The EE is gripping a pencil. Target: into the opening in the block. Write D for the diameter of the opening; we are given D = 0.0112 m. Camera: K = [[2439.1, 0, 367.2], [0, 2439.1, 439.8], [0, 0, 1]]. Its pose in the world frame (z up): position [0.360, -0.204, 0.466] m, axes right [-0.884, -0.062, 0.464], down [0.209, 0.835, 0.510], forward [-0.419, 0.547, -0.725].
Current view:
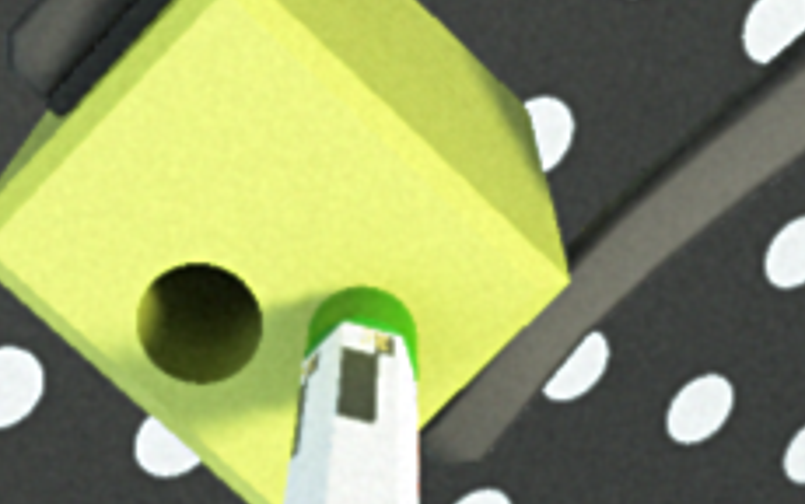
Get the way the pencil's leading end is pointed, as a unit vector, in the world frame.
[-0.48, 0.24, -0.84]

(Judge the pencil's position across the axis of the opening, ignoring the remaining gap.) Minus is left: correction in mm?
-14 mm

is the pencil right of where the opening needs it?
yes

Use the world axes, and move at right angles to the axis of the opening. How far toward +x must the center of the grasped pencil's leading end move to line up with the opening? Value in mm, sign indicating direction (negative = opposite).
12

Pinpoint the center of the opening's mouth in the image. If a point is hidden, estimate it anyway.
(199, 323)

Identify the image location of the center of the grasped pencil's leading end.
(362, 335)

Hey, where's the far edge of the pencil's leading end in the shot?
(355, 376)

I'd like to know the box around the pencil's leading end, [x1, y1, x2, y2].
[319, 294, 405, 377]

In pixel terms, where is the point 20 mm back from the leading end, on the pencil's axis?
(358, 407)

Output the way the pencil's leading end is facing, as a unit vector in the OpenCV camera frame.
[0.02, -0.33, 0.95]

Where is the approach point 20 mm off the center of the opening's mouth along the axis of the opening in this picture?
(179, 394)

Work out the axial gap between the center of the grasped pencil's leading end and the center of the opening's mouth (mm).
0 mm

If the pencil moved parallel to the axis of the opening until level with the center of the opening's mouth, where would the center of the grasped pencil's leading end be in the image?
(362, 335)

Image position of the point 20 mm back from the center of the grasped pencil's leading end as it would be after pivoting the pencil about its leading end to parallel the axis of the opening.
(358, 407)
